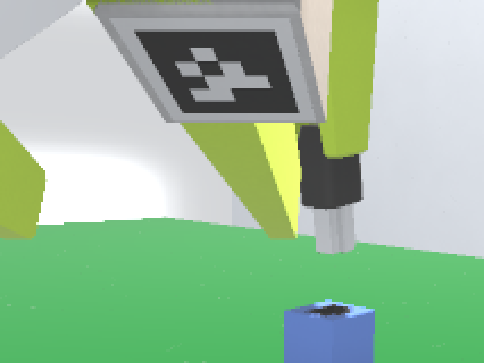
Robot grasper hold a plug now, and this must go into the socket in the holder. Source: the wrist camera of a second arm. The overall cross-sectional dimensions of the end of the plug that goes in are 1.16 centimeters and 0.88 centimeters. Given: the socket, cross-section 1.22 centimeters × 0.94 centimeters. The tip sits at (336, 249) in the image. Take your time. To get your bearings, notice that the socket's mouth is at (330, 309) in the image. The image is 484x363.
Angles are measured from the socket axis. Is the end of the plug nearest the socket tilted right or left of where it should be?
right
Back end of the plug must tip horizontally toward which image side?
Right
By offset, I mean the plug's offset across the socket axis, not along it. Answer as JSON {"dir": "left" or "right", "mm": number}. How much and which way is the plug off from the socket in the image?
{"dir": "right", "mm": 2}
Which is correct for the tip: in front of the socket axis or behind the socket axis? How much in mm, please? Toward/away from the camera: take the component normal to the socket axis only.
Can't tell exactly from this view: probably between 13 mm in front and 1 mm behind. A closer look or another angle would help.
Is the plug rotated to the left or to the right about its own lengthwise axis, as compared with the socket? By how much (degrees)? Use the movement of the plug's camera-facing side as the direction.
Hard to tell from this view: somewhere between 25 degrees left and 4 degrees right. I'd look again from closer, or from another side.
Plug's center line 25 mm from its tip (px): (330, 171)
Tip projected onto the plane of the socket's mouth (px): (335, 312)
